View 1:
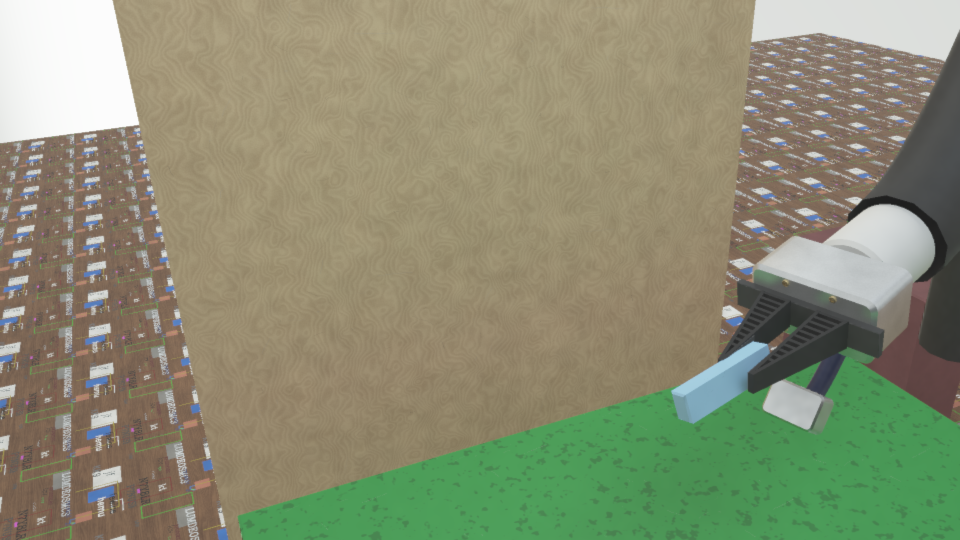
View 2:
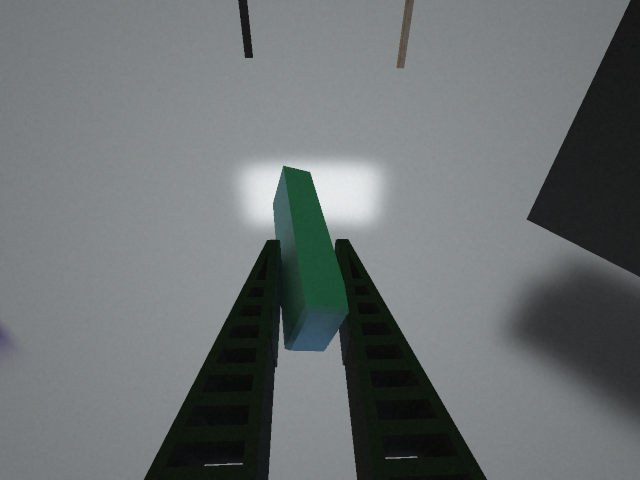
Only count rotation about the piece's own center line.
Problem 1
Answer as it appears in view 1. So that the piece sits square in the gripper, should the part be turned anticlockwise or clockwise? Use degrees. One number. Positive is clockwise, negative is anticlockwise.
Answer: 17
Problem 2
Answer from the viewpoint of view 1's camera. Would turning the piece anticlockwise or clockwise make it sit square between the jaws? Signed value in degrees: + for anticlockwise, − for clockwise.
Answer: -17
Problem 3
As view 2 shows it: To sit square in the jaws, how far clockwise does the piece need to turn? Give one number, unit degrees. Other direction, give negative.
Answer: -17
